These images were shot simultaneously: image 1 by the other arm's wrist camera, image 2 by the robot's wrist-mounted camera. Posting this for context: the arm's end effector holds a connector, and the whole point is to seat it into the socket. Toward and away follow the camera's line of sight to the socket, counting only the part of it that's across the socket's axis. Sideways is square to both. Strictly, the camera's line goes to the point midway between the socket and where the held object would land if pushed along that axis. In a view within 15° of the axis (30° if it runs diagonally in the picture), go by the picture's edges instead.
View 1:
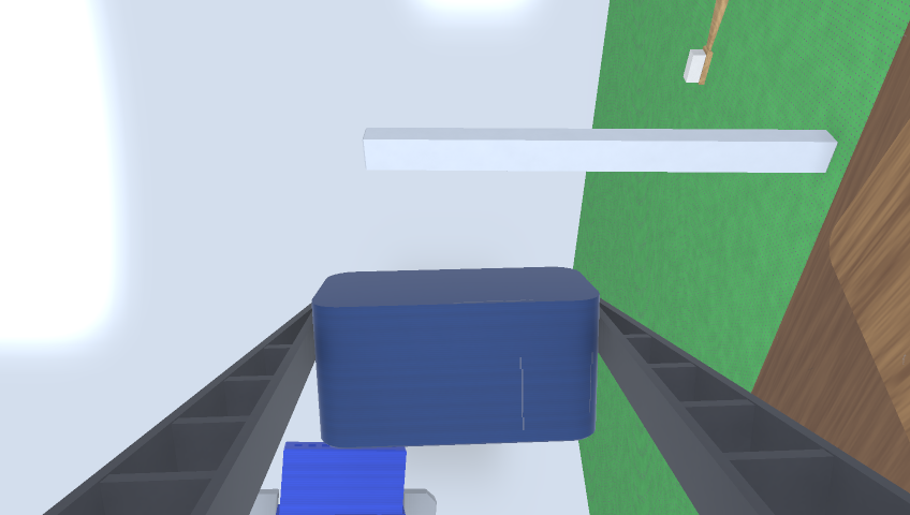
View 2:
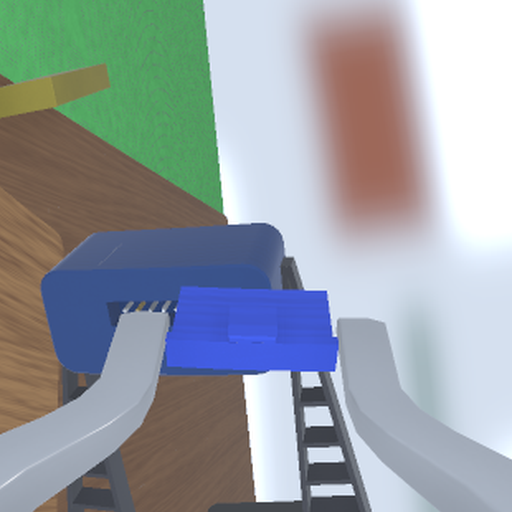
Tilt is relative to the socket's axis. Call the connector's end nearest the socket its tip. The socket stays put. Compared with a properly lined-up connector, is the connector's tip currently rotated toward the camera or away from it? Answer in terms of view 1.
The tip is rotated 10° away from the camera.
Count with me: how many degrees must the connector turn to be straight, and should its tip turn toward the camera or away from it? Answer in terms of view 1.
10 degrees, toward the camera.
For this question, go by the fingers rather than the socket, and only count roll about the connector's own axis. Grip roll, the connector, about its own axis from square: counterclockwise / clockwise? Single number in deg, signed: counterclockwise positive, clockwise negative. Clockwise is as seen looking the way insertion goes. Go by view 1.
0
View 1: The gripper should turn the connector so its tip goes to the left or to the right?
So the tip goes to the left.
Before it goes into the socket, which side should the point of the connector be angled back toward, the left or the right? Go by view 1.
It should be angled back toward the left.
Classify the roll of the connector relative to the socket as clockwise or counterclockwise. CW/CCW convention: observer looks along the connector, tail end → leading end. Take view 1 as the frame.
clockwise
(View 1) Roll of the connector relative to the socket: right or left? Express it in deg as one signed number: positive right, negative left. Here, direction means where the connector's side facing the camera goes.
9
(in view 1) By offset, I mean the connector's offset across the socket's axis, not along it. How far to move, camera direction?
10.0 mm toward the camera.
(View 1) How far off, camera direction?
10.0 mm too far from the camera.
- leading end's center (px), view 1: (346, 445)
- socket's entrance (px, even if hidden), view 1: (440, 408)
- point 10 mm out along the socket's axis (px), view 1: (441, 451)
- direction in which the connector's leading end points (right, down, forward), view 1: [0.07, -1.00, -0.02]
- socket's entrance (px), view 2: (167, 313)
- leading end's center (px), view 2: (253, 300)
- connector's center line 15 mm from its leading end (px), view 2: (251, 350)
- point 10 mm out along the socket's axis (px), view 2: (155, 334)
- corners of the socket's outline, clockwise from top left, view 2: (106, 301), (228, 298), (232, 324), (111, 326)
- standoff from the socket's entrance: 12.3 mm
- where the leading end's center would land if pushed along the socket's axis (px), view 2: (262, 274)
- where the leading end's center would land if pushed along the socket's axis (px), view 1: (343, 395)
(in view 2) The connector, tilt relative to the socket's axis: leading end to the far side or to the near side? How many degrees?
near side, 6°
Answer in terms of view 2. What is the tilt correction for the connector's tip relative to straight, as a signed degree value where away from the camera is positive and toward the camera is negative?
+6°
